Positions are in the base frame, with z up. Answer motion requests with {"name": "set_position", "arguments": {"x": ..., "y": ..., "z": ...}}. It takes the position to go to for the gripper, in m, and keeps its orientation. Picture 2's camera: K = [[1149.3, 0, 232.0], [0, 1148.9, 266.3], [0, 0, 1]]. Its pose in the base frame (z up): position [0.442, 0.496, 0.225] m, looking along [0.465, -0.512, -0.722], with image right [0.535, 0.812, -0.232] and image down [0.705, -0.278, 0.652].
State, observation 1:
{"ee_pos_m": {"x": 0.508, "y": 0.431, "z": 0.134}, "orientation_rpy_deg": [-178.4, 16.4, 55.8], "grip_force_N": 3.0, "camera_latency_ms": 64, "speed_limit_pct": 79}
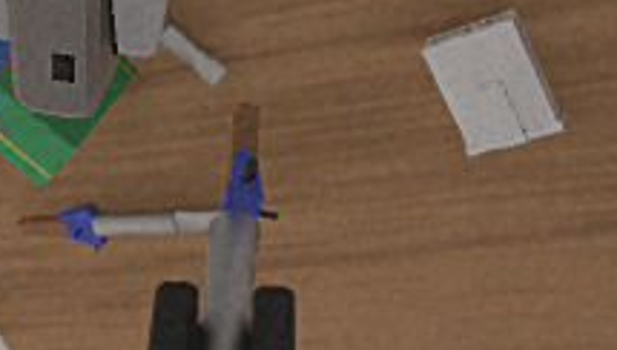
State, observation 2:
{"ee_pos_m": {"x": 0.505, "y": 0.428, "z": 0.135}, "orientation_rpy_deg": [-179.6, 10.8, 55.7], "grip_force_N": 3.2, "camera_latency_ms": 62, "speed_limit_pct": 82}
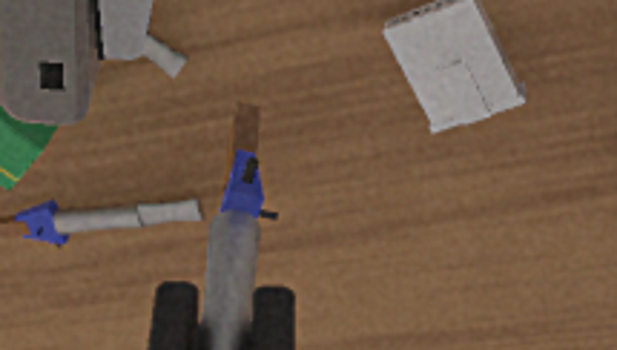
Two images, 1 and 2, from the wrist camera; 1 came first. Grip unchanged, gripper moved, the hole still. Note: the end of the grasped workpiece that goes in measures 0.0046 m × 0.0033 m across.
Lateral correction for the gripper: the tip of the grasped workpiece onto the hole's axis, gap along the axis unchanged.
{"name": "set_position", "arguments": {"x": 0.490, "y": 0.403, "z": 0.140}}
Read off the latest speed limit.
82%
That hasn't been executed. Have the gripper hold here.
{"name": "set_position", "arguments": {"x": 0.505, "y": 0.428, "z": 0.135}}
